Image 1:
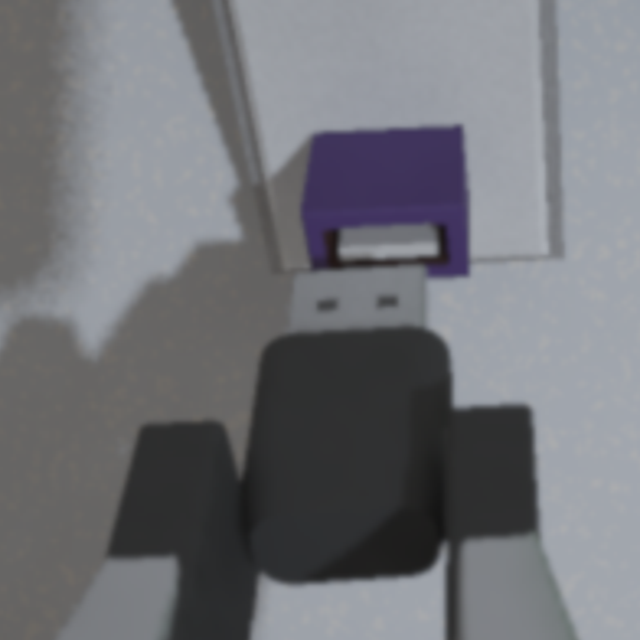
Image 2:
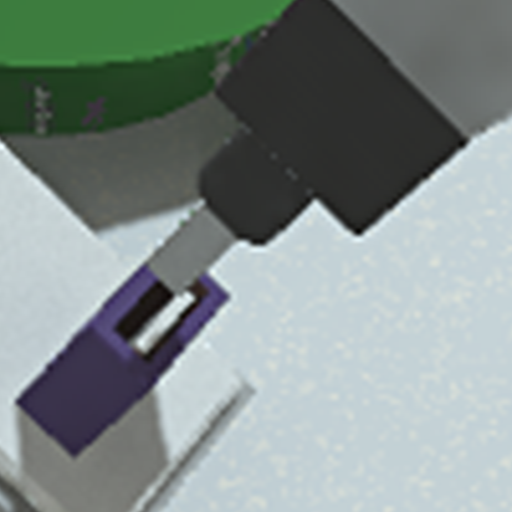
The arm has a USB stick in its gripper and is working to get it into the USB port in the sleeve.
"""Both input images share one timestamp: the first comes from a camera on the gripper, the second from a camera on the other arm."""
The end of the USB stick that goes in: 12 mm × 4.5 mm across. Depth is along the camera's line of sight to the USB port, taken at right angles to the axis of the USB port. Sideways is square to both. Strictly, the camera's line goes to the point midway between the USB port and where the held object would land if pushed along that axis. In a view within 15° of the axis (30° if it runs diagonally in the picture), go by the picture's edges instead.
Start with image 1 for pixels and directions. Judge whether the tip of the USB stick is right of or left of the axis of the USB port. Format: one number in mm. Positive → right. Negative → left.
-1.9
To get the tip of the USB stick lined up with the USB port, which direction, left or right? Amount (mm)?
right, 1.9 mm
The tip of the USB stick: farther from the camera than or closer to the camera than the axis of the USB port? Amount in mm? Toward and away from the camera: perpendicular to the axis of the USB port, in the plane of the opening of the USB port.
closer, 2.2 mm
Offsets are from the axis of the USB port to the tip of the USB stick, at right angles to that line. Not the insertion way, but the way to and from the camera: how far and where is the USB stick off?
2.2 mm too close to the camera
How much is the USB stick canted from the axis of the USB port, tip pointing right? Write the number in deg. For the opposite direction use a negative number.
-1
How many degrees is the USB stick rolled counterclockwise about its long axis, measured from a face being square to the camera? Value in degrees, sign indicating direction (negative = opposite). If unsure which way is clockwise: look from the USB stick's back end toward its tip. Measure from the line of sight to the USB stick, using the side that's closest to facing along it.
11
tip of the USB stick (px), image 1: [363, 288]
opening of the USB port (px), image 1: [387, 247]
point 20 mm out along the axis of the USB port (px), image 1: [377, 370]
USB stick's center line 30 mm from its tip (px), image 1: [349, 510]
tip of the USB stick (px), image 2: [191, 245]
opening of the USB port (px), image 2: [162, 309]
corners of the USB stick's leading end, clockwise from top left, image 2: [205, 193], [240, 227], [177, 299], [141, 264]
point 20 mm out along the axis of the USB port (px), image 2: [273, 203]
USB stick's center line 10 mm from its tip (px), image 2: [250, 187]
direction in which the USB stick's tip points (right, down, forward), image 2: [-0.44, 0.33, 0.84]
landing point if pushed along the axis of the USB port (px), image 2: [136, 300]
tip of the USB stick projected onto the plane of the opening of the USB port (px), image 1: [368, 226]
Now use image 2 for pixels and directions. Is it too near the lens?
Yes
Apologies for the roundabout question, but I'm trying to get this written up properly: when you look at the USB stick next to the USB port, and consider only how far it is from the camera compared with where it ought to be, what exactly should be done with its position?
Move it farther from the camera
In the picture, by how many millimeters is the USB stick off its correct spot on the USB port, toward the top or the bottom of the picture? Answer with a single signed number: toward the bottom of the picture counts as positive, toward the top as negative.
-2.4 mm
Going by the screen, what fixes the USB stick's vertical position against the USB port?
Bring it lower
